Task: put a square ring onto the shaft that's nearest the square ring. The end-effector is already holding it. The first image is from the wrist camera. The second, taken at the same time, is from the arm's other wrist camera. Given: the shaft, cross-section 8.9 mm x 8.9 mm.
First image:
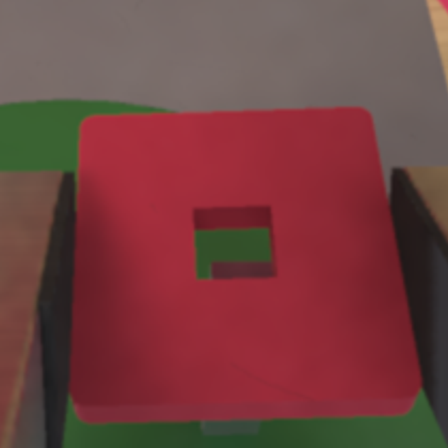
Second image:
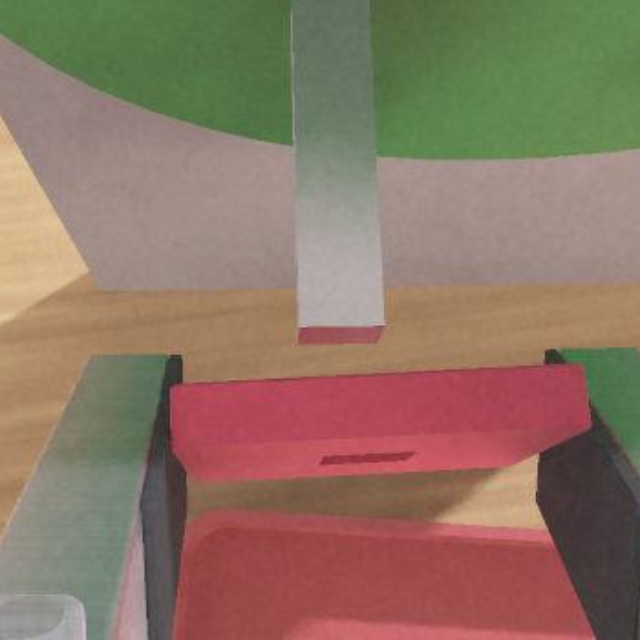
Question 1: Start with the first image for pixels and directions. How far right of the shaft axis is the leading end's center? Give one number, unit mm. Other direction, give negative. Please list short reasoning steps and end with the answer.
Leading end at [233, 263], shaft at [247, 293]
Gap along the axis ≈ 7.3 mm
Pushed straight on, it lands at [229, 288]
Its miss has a component of 17.8 px left
Scale that way ≈ 7.81 px/mm
Offset = 17.8 / 7.81 = 2.3 mm
=> -2.3
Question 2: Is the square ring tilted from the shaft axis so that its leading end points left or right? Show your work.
Leading end at [233, 263]
10 mm back along its center line: [235, 224]
If it were straight, that would be at [238, 225]
The difference has a component of 3.4 px left
At about 8.7 px/mm, that's 3.4 / 8.7 = 0.4 mm
Its rear end leans asin(0.4 / 10) = 2° that way, so its leading end points right
=> Right
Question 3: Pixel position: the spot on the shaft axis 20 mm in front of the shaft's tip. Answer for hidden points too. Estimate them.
[259, 218]
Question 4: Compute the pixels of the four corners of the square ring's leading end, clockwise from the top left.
[84, 139], [365, 130], [416, 415], [74, 424]
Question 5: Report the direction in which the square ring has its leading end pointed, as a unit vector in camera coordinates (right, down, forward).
[0.05, 0.63, 0.78]
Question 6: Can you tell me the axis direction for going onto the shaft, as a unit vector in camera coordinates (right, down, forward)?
[0.01, 0.62, 0.78]
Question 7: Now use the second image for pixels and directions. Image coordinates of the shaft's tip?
[339, 335]
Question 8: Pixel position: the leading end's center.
[362, 403]
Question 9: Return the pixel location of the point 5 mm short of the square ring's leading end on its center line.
[365, 451]
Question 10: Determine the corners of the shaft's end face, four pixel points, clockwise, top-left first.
[299, 326], [384, 325], [377, 343], [297, 344]
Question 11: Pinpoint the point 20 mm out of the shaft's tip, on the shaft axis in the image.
[346, 528]
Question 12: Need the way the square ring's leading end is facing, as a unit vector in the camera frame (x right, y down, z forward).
[-0.05, -0.95, 0.31]
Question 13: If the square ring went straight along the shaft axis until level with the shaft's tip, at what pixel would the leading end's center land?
[359, 336]
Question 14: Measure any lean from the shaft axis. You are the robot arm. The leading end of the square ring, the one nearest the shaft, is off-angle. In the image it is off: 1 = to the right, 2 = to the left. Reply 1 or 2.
2
